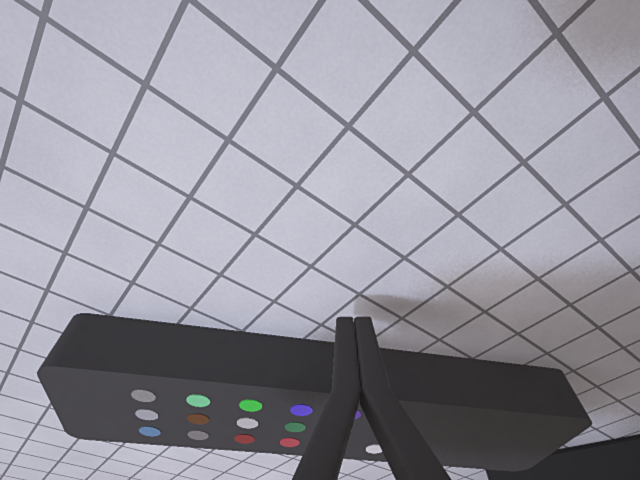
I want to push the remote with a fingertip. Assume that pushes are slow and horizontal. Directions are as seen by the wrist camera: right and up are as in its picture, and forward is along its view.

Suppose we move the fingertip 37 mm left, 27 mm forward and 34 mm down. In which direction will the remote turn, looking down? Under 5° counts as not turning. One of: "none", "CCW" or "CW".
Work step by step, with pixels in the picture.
The push goes from (353, 327) to (244, 404).
In the picture, it goes mostly left.
The center of mass is at (328, 403).
The push's line passes above the center of mass.
Pushing left, above the center of mass, turns it counterclockwise.
Answer: CCW
